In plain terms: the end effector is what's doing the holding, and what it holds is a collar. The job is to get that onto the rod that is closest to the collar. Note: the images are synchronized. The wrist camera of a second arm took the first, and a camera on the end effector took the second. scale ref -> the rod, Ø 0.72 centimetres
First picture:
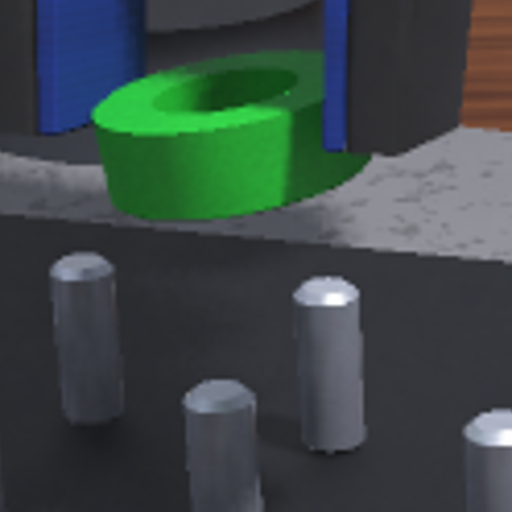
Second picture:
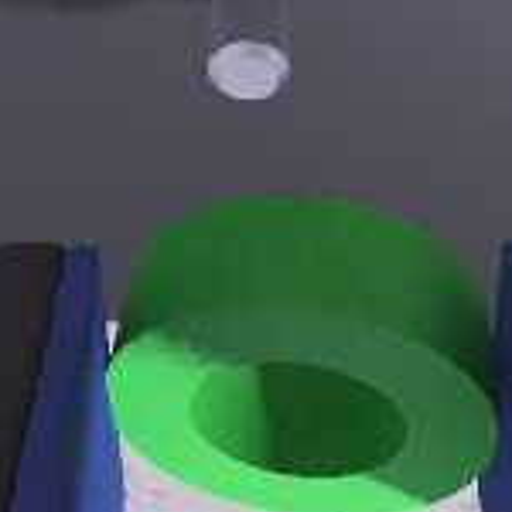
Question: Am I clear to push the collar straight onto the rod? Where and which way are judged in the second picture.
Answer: No. Swing the collar's tail end 7 degrees to the right, pivoting on its leading end. Shift the collar 4.2 mm to the left. Then guide it straight on.
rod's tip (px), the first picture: (218, 389)
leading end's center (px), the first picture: (242, 176)
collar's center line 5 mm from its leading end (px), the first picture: (232, 127)
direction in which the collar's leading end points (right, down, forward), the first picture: [0.14, 0.91, 0.39]
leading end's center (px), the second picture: (307, 308)
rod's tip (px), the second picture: (248, 78)
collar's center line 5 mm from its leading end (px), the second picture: (301, 371)
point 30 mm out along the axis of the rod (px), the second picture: (249, 391)
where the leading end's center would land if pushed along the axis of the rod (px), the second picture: (295, 82)
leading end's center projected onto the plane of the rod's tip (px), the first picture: (255, 395)
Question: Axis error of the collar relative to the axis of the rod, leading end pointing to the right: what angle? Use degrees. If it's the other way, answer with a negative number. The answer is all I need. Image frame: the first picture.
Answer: +7
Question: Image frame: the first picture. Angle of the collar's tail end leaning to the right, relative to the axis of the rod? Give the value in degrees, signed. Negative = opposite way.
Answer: -7
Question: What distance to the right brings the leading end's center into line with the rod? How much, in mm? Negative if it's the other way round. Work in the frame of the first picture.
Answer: -3.7
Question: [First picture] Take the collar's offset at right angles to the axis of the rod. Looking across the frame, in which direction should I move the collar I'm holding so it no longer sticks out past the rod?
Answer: To the left.
